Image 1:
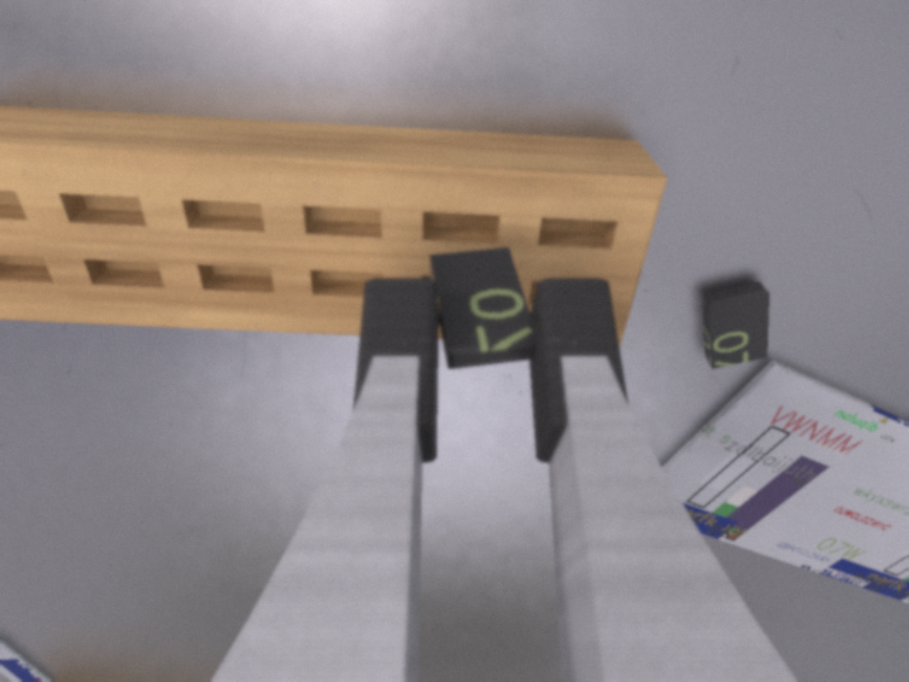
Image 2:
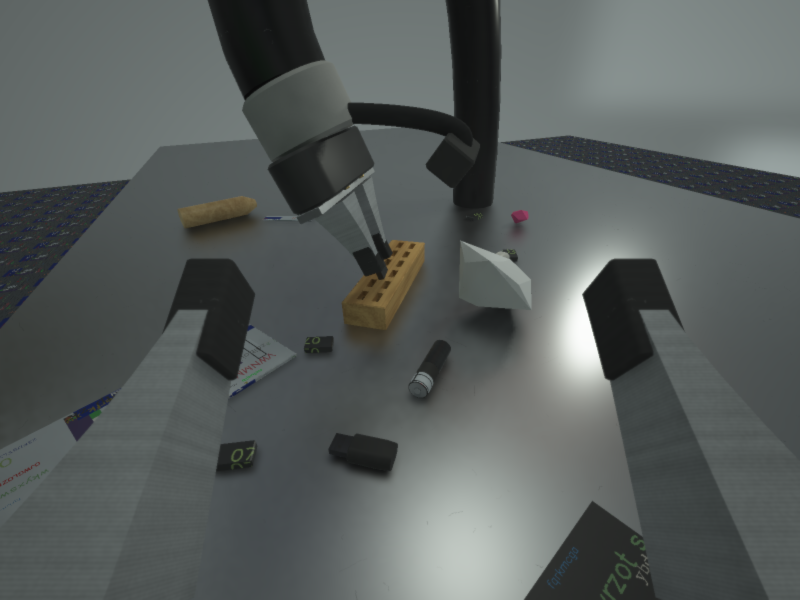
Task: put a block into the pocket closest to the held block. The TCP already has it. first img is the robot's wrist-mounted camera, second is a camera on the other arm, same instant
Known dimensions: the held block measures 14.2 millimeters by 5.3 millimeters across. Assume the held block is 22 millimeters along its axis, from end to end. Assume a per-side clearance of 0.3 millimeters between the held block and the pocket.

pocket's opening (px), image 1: (460, 227)
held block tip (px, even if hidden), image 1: (468, 258)
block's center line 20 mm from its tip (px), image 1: (490, 346)
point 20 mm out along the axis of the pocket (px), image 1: (461, 280)
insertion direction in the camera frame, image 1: [0.01, -0.59, 0.80]
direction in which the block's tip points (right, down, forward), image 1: [-0.16, -0.78, 0.60]
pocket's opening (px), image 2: (385, 284)
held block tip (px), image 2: (383, 275)
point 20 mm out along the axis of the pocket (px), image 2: (384, 265)
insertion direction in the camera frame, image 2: [0.02, 0.85, 0.52]
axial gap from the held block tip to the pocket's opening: 10.2 mm
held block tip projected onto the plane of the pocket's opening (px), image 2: (384, 285)
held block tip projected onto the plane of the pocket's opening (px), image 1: (467, 233)
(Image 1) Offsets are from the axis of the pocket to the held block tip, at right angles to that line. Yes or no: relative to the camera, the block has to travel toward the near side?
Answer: Yes
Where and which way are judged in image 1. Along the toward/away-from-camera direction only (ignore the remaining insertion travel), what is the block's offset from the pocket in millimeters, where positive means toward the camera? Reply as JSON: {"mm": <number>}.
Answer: {"mm": -1.2}
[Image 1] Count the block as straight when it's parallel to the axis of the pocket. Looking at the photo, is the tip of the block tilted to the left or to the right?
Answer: To the left.
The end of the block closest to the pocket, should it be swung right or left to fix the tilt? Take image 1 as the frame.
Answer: It should be swung right.
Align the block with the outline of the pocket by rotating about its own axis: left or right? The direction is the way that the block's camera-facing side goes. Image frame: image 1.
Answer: right
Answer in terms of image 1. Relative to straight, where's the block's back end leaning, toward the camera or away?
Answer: It's leaning away from the camera.
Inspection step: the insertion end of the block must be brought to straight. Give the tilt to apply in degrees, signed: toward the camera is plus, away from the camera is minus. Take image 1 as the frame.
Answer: -16°
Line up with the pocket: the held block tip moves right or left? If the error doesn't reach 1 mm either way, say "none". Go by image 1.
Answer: left
